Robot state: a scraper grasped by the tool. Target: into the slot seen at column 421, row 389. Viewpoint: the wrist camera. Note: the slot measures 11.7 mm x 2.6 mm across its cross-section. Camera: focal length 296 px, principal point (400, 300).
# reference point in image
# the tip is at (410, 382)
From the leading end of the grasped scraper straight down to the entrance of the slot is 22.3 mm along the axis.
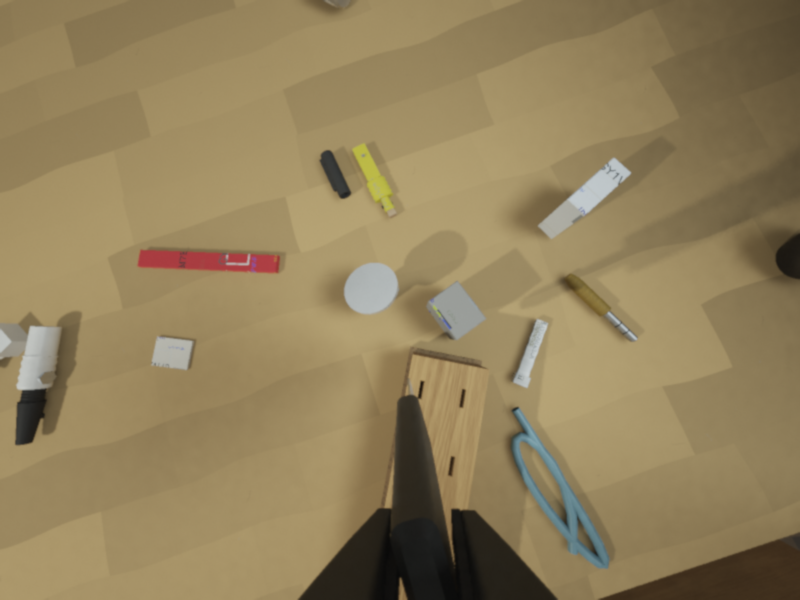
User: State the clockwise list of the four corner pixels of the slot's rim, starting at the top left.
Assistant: (420, 380), (424, 381), (421, 399), (417, 398)
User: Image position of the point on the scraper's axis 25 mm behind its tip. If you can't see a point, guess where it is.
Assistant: (411, 397)
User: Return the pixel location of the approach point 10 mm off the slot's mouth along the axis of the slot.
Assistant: (421, 392)
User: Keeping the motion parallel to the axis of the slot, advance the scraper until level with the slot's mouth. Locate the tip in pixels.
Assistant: (410, 377)
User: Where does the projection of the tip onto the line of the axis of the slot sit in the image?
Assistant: (421, 396)
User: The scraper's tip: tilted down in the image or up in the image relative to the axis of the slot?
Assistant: Up
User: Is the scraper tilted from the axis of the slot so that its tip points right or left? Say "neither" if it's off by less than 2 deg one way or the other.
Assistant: Left
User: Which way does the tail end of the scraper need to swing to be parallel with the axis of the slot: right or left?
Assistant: Left
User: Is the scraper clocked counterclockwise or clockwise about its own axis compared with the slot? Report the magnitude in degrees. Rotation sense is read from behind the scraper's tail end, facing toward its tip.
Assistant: 26 deg counterclockwise
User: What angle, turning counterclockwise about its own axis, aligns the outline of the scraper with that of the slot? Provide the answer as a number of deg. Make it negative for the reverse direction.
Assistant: -26
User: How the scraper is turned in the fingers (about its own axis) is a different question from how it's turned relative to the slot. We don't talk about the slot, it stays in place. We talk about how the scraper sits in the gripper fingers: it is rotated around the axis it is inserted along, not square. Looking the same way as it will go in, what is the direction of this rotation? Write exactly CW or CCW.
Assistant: CCW
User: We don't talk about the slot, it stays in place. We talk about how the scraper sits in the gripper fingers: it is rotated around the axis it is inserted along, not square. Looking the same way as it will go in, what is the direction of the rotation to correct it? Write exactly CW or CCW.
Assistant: CW
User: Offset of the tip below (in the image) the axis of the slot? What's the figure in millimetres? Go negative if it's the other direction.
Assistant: -8
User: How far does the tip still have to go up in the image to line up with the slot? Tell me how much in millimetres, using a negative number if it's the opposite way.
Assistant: -8
